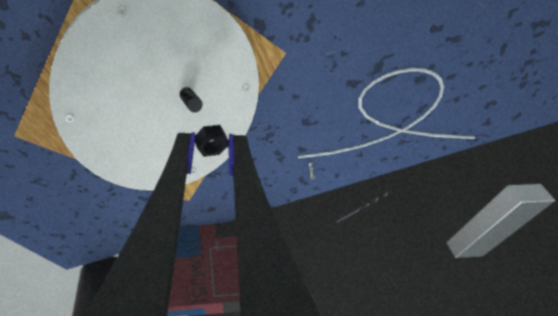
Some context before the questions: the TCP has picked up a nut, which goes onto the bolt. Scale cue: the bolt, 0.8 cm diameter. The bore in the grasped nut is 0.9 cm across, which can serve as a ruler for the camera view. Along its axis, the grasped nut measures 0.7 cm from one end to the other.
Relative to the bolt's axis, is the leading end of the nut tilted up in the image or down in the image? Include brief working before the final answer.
Leading end at (209, 134)
10 mm back along its center line: (215, 152)
If it were straight, that would be at (216, 144)
The difference has a component of 8.7 px down in the image
At about 2.16 px/mm, that's 8.7 / 2.16 = 4.0 mm
Its tail end leans asin(4.0 / 10) = 24° that way, so its leading end points up in the image
=> Up

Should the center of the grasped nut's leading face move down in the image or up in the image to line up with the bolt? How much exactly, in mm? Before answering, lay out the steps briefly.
Leading end at (209, 134), bolt at (195, 105)
Gap along the axis ≈ 24.0 mm
Pushed straight on, it lands at (195, 115)
Its miss has a component of 9.8 px down in the image
Scale that way ≈ 1.94 px/mm
Offset = 9.8 / 1.94 = 5.1 mm
=> Up, 5.1 mm

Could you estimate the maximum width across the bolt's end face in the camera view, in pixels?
16 px

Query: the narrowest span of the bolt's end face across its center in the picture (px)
14 px

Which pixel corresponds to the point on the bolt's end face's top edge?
(195, 97)

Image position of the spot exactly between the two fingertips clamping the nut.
(211, 138)

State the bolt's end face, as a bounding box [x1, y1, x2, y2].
[187, 97, 203, 112]

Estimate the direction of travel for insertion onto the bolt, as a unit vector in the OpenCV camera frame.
[-0.27, -0.48, 0.83]

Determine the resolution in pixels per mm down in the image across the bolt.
2.0

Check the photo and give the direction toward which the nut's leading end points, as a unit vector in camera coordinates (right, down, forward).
[-0.23, -0.79, 0.56]

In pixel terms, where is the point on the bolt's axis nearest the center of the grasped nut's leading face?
(210, 124)

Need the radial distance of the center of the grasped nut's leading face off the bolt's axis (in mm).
5.0 mm
